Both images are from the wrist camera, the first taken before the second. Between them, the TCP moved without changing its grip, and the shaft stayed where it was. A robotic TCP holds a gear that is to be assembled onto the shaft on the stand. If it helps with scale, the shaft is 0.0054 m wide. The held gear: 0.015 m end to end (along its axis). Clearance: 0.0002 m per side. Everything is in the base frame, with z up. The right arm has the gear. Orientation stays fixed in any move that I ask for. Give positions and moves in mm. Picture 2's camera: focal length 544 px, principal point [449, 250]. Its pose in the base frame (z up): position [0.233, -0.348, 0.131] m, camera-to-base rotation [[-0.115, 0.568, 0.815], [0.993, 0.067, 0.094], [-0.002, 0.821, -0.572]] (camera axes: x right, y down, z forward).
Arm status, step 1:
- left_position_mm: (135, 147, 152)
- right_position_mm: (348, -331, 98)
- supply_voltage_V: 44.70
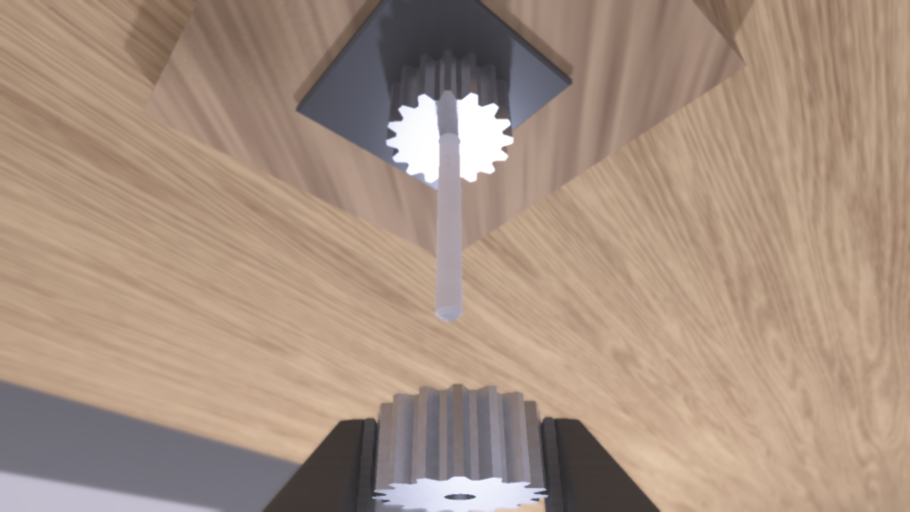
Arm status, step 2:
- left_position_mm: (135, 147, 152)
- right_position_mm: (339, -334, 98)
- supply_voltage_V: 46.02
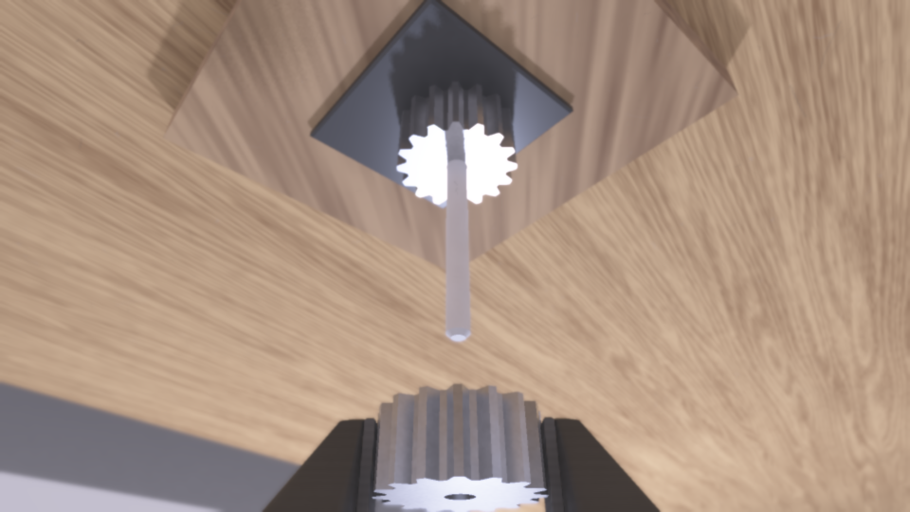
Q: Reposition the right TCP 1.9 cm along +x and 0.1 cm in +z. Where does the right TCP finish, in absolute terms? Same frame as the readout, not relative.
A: (358, -334, 99)
